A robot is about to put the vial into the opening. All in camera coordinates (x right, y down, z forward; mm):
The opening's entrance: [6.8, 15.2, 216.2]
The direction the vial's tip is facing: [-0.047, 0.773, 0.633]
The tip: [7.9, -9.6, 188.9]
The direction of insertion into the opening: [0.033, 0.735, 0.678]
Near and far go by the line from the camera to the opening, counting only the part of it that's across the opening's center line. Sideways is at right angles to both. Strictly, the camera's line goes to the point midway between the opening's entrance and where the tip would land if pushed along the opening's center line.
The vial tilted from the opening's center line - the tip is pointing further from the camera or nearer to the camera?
nearer
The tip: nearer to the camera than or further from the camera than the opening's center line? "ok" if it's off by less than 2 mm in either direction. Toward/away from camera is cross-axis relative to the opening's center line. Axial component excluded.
nearer
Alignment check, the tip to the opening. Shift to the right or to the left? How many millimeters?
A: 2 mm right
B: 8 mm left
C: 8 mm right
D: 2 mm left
D
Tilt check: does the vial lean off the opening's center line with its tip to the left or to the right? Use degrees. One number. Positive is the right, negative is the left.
-5
